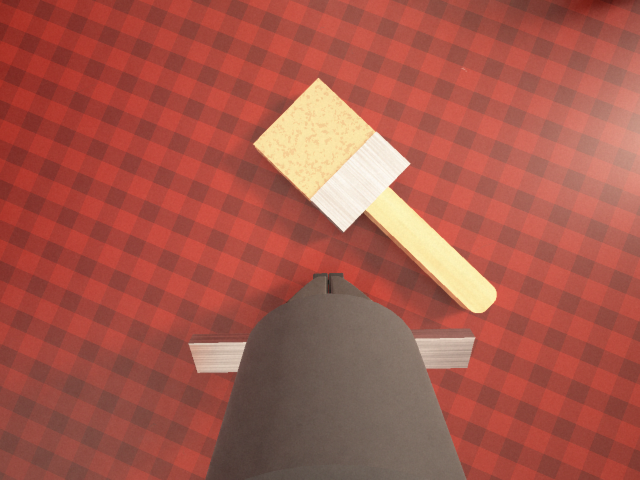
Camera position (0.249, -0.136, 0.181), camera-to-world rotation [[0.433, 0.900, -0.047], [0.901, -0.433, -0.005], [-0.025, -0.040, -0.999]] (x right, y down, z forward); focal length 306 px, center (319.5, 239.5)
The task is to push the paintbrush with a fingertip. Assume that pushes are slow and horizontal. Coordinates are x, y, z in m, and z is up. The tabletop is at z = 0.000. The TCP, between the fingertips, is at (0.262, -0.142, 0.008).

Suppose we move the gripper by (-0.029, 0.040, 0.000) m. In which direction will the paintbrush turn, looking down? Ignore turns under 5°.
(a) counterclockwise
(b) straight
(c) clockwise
b
